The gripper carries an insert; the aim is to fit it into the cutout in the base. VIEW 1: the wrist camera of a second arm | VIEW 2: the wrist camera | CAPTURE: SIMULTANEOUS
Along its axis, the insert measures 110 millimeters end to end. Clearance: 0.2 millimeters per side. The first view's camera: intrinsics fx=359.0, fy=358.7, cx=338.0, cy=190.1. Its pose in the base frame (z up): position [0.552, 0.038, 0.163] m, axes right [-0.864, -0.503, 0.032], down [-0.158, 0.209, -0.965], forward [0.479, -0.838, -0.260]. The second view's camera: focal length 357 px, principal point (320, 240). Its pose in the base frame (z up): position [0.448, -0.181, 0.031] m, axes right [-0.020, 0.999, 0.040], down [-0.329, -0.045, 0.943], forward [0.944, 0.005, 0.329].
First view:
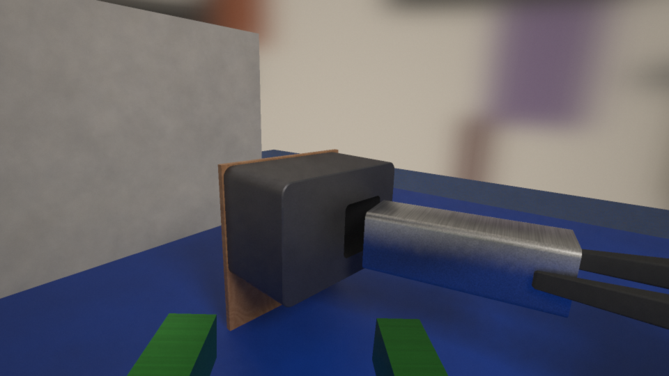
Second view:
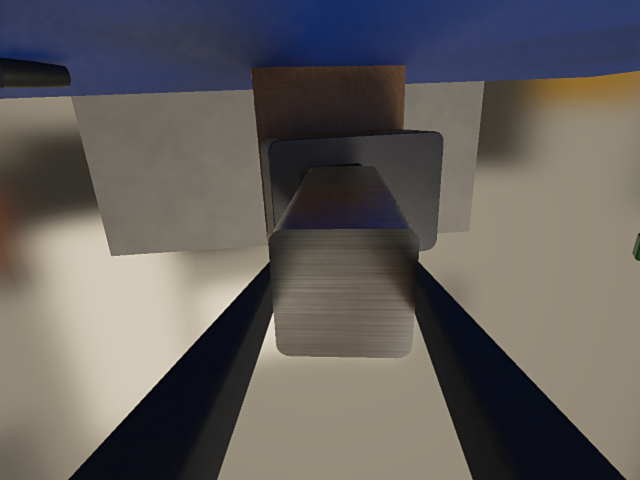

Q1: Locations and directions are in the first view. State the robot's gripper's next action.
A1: Tilt the insert's rear end 7.2° down in the image and 15.0° toward the camera, pivoting on its leading end. Shift the insert 2 mm up in the image and 2 mm away from the camera. Then guide it straight in.

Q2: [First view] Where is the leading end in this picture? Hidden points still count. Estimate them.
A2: (374, 232)

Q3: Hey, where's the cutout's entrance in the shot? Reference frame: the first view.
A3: (362, 226)

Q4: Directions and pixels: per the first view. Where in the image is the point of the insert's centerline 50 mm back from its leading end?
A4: (452, 248)

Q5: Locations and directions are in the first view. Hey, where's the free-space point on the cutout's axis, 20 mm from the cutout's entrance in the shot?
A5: (386, 234)

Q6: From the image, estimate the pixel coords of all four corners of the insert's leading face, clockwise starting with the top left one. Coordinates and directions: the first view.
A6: (365, 213), (385, 199), (381, 249), (362, 269)

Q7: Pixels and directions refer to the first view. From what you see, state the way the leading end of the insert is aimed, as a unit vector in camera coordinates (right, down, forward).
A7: [-0.90, -0.14, 0.41]

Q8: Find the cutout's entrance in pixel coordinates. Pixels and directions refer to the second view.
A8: (332, 197)

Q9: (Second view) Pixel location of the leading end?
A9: (342, 200)

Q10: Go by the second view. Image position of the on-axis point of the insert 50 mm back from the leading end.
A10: (342, 227)

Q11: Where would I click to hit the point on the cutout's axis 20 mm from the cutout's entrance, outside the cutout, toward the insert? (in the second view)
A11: (342, 205)

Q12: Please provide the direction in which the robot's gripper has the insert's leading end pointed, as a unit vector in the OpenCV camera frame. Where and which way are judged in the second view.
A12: [0.06, -0.33, 0.94]

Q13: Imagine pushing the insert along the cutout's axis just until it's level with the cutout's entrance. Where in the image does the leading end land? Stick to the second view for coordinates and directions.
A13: (337, 196)

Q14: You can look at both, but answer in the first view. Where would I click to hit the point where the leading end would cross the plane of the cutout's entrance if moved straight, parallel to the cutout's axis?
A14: (360, 227)

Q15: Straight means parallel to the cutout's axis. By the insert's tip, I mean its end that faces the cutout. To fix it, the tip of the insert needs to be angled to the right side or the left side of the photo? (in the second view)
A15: It needs to be angled to the left side.

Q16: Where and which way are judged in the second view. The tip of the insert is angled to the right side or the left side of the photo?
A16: It is angled to the right side.
